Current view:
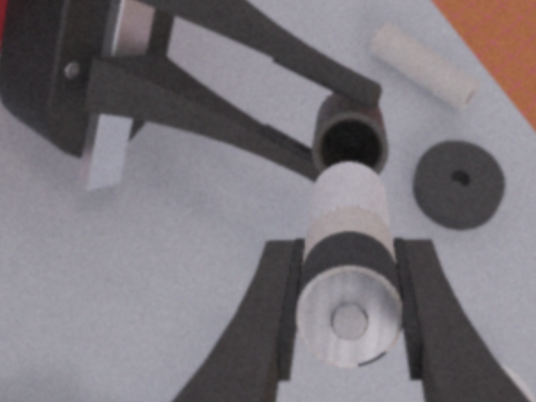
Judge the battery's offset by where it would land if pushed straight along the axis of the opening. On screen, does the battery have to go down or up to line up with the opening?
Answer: Down
